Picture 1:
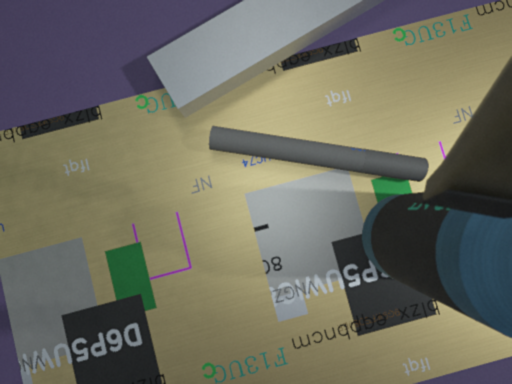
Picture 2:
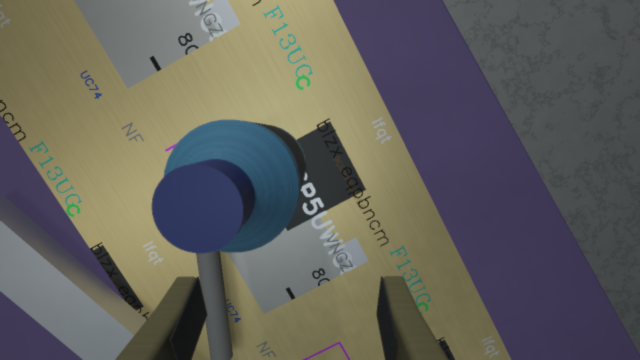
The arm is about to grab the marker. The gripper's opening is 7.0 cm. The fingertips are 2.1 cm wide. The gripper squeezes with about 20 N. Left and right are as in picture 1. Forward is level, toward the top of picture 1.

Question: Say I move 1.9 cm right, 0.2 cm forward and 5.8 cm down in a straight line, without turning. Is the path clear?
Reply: No.
